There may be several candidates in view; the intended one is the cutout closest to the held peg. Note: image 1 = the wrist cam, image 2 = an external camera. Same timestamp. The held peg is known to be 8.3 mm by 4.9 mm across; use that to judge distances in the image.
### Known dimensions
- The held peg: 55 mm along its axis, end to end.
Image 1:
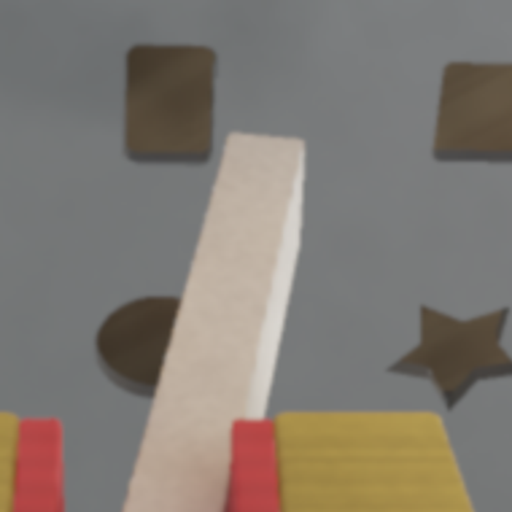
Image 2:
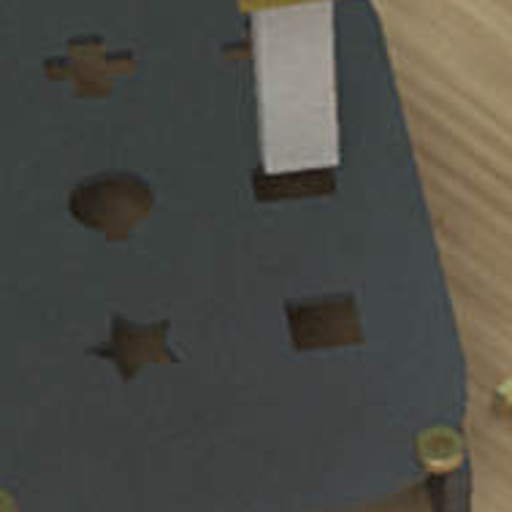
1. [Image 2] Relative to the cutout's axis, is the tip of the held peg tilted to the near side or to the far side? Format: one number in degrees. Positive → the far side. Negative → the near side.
-10

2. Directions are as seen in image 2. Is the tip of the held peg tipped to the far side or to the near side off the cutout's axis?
near side

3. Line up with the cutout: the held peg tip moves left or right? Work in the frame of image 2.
left

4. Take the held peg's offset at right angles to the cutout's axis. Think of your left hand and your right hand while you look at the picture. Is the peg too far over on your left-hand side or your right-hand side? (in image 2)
It's too far over on the right-hand side.

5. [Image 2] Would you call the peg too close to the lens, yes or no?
Yes

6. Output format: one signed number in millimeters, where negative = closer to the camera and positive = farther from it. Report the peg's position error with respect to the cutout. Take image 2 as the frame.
-6.1
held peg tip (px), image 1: (265, 188)
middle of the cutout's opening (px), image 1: (169, 106)
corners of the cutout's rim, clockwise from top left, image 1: (127, 45), (215, 47), (209, 165), (124, 163)
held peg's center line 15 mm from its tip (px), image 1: (231, 325)
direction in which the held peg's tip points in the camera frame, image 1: [0.18, -0.56, 0.81]
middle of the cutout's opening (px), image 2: (293, 179)
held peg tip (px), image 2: (299, 159)
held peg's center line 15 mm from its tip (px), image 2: (293, 52)
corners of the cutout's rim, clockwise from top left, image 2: (249, 166), (328, 157), (336, 193), (256, 202)
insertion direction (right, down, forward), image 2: [-0.14, 0.66, 0.74]
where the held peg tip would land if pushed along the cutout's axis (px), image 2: (300, 216)
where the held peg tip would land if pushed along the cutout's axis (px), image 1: (257, 109)
